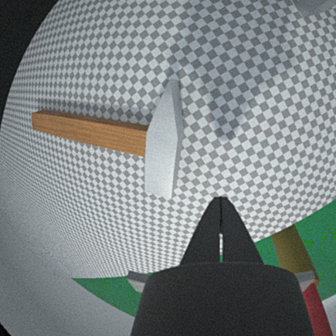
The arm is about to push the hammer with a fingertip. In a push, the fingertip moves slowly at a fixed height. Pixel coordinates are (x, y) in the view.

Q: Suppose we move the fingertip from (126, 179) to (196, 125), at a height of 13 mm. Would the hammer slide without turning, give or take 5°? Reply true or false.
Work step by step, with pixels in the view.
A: In the view, it goes mostly right.
The center of mass is at (152, 146).
The push's line passes below the center of mass.
Pushing right, below the center of mass, turns it counterclockwise.
Answer: false
